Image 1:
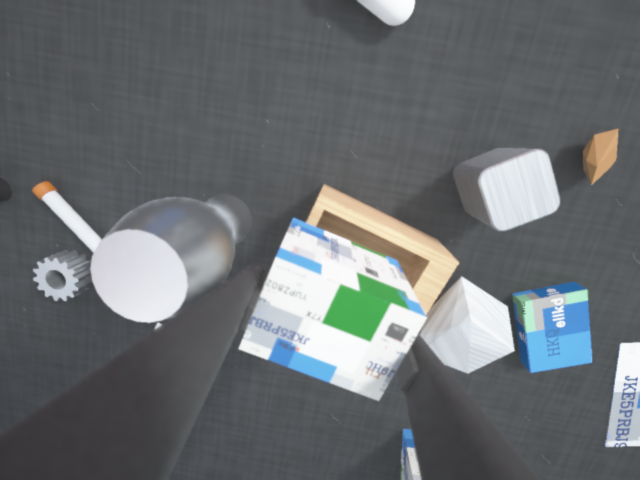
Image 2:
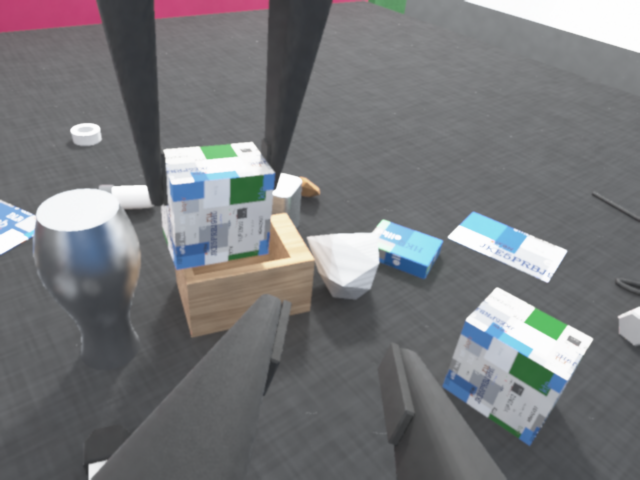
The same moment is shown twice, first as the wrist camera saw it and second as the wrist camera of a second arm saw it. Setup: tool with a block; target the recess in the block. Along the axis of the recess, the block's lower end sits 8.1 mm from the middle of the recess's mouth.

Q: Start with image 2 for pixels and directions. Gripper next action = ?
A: Tilt the block's rear end 2° left, pivoting on its leading end. Twist it 3° clockwise, as seen from its rear end. Shift the block 12 mm right and 7 mm farther from the camera. Then push it straight in.
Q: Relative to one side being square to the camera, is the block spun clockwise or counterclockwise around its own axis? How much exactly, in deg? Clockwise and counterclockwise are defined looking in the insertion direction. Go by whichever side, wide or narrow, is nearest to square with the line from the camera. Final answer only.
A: 16° counterclockwise
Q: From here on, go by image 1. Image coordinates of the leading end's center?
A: [330, 272]
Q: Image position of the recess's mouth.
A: [358, 270]
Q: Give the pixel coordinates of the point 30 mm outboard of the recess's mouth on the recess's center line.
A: [360, 294]
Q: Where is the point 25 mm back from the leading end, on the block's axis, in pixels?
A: [330, 294]
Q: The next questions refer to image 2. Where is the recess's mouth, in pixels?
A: [235, 245]
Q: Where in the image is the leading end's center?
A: [215, 243]
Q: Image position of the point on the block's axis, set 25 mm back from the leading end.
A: [215, 209]
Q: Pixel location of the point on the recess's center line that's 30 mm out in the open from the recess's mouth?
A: [234, 206]
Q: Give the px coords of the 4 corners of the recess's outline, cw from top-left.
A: [181, 233], [270, 220], [291, 257], [194, 275]
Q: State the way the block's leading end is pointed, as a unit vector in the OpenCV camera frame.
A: [-0.12, 0.80, 0.58]
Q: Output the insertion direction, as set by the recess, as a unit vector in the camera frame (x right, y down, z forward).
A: [-0.08, 0.80, 0.59]
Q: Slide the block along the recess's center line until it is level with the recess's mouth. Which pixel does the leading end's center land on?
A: [215, 253]
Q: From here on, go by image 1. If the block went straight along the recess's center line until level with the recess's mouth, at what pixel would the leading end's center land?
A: [331, 267]
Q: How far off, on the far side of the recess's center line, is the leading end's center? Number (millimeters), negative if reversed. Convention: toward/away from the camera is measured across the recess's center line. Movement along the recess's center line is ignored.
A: -2
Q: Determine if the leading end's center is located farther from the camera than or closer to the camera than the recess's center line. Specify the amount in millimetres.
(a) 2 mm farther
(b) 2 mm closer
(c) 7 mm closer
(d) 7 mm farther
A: b
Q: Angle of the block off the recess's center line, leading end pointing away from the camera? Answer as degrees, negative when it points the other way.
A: -1
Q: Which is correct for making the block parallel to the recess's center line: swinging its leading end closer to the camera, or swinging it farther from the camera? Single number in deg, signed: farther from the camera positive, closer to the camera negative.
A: +1
